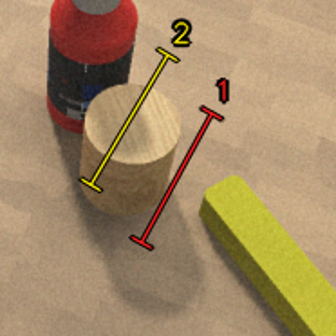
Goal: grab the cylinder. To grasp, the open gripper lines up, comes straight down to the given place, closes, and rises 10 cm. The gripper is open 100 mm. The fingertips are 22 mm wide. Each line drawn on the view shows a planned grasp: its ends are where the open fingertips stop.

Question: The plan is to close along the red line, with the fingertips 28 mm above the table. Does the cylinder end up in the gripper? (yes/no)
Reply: no
